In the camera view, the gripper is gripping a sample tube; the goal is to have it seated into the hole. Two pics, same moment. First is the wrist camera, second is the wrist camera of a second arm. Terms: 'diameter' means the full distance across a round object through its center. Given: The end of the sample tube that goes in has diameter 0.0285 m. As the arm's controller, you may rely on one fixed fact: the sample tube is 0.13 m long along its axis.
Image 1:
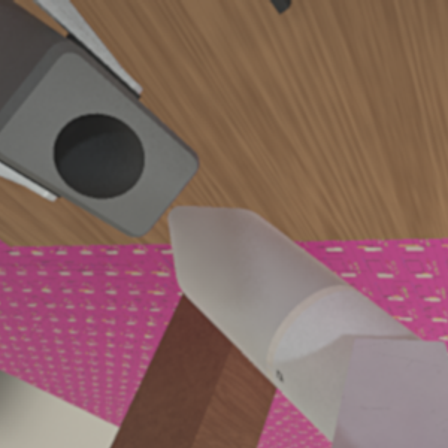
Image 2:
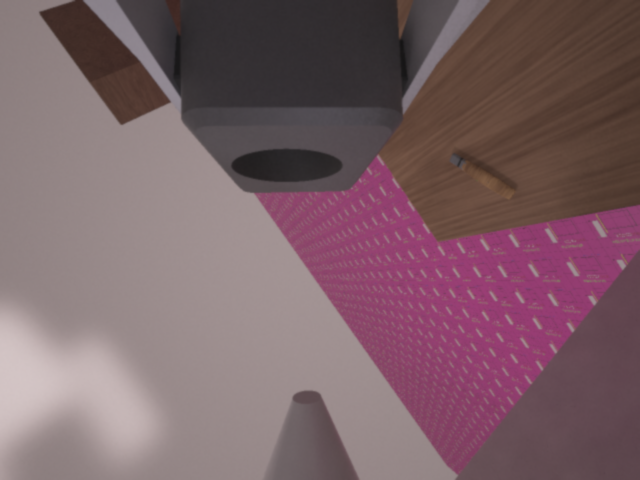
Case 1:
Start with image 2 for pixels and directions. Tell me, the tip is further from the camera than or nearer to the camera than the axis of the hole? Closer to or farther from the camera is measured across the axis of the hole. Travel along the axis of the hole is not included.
Nearer

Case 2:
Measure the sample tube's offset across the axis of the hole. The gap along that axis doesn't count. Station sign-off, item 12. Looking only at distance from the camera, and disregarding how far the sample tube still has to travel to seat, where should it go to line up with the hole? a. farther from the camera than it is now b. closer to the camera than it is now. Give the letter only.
a

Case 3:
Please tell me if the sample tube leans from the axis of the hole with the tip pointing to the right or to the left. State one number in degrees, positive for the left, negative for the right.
0.2

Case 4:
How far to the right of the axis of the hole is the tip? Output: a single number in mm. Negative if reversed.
3.1

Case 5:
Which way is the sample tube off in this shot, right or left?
It's off to the right.
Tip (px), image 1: [180, 217]
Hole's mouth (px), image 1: [101, 158]
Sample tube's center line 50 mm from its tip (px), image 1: [282, 307]
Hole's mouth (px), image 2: [288, 168]
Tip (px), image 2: [306, 396]
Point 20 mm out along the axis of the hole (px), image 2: [290, 241]
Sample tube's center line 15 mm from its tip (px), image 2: [308, 459]
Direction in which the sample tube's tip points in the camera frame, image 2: [-0.04, -1.00, 0.05]
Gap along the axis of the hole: 58.9 mm
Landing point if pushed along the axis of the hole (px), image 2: [299, 163]
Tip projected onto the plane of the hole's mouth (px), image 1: [95, 142]

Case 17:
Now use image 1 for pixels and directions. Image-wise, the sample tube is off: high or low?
High

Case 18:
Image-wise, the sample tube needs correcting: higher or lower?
Lower
